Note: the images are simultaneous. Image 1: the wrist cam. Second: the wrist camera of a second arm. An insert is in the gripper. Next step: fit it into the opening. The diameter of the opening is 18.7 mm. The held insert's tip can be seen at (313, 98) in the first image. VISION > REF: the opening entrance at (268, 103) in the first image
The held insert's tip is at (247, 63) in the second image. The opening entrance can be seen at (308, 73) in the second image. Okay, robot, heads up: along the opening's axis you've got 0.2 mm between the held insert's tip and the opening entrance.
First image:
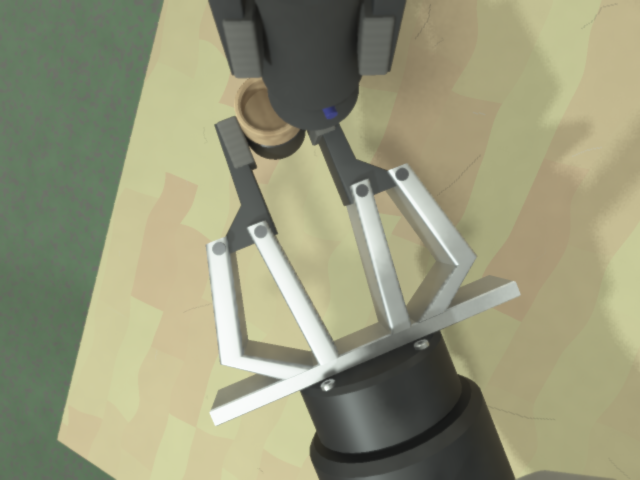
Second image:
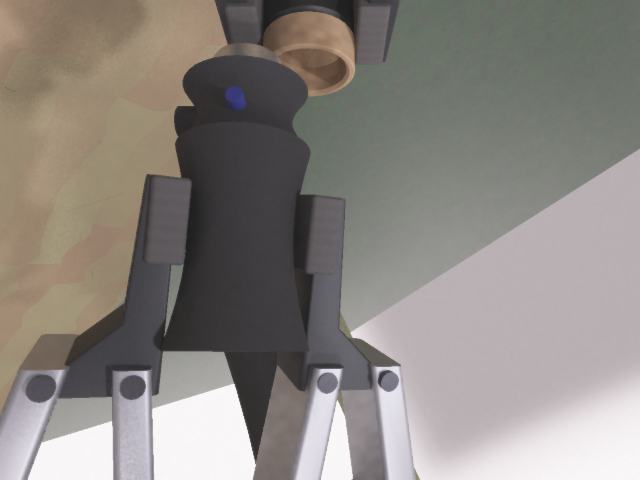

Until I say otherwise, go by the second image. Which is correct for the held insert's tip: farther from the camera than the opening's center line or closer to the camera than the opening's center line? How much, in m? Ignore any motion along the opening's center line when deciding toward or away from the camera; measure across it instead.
Closer, 0.0031 m
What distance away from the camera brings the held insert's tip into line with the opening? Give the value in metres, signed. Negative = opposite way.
0.0031
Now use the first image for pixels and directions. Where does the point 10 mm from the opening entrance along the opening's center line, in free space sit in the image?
(264, 88)
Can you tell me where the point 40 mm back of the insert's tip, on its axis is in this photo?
(309, 22)
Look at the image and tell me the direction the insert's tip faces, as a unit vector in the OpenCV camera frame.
[0.01, 0.19, 0.98]
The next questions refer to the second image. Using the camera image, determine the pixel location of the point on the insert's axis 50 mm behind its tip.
(239, 271)
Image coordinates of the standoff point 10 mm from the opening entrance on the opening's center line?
(308, 110)
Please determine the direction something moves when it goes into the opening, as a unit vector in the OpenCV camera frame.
[0.00, -0.97, 0.23]
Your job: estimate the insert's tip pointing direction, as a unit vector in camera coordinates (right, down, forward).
[0.00, -0.97, 0.23]
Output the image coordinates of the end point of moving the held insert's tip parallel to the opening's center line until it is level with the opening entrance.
(247, 62)
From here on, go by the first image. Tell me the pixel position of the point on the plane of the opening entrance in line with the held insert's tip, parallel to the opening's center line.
(313, 99)
